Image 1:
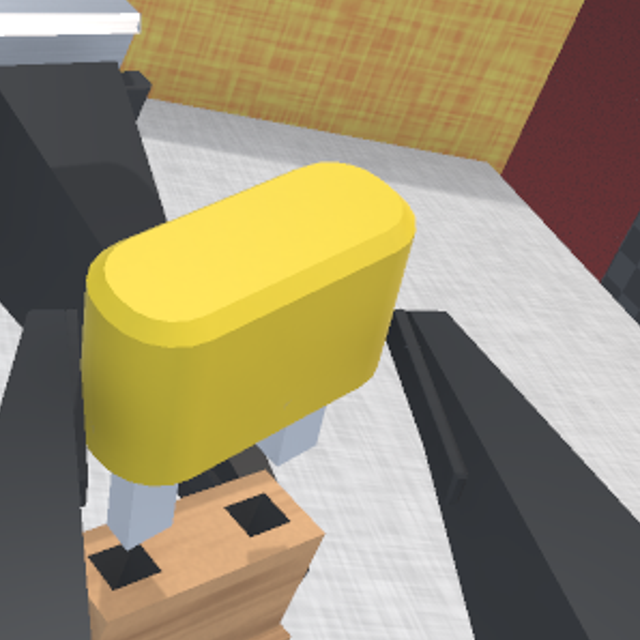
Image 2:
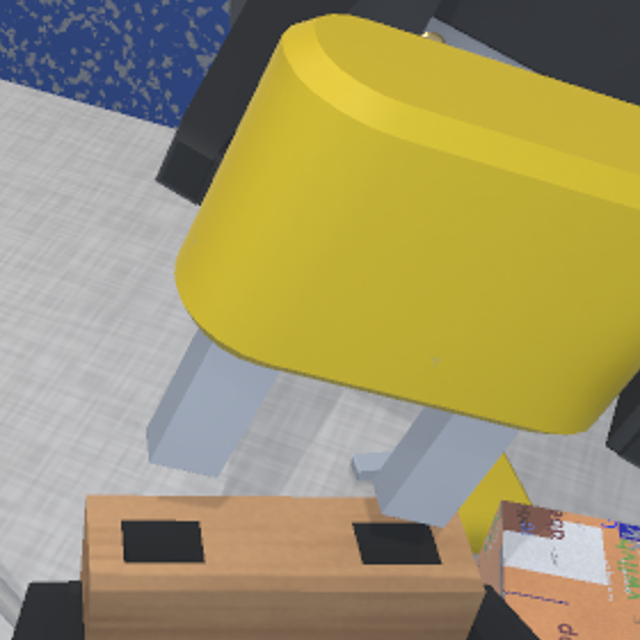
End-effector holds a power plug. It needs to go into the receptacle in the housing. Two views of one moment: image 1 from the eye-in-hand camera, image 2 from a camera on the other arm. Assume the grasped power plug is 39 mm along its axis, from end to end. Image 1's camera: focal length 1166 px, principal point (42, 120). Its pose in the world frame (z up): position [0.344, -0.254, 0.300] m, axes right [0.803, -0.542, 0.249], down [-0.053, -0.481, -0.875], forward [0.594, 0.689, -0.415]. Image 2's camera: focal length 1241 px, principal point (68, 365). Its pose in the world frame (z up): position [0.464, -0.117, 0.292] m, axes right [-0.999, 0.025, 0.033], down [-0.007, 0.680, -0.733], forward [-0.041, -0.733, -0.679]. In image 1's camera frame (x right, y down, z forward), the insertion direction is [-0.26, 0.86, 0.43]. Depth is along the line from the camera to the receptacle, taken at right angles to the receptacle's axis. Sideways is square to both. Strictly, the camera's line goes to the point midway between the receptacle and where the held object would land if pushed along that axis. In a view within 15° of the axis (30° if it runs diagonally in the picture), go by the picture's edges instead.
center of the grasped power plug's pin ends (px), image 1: (214, 485)
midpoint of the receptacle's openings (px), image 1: (194, 538)
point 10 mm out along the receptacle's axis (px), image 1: (220, 477)
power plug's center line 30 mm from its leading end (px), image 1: (247, 303)
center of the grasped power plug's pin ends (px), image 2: (294, 483)
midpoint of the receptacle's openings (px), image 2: (279, 542)
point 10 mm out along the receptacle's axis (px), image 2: (297, 467)
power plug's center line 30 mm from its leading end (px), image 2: (469, 214)
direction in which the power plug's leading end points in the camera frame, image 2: [-0.31, 0.72, 0.62]
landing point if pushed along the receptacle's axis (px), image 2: (280, 544)
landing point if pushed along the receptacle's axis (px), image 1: (192, 536)
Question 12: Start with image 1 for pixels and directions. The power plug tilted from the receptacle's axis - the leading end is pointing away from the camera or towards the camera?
away
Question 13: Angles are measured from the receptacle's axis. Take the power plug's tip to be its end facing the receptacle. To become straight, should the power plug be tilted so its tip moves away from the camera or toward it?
It should be tilted so its tip moves toward the camera.
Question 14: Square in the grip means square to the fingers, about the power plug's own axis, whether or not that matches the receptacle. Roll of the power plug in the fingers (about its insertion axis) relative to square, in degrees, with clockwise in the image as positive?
-31°
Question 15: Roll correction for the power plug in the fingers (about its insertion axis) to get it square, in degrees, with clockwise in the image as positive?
31°
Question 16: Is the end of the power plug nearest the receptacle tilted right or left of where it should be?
right
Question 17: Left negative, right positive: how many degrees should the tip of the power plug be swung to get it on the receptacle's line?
-8°
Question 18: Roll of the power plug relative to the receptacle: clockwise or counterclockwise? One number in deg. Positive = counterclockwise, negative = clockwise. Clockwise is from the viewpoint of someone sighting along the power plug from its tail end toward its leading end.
0
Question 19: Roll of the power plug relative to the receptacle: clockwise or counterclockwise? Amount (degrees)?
0°
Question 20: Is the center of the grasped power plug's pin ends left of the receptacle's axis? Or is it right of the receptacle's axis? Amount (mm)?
left, 0.3 mm
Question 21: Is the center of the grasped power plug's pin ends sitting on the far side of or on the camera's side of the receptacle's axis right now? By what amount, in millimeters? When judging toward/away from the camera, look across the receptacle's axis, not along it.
far side, 0.2 mm
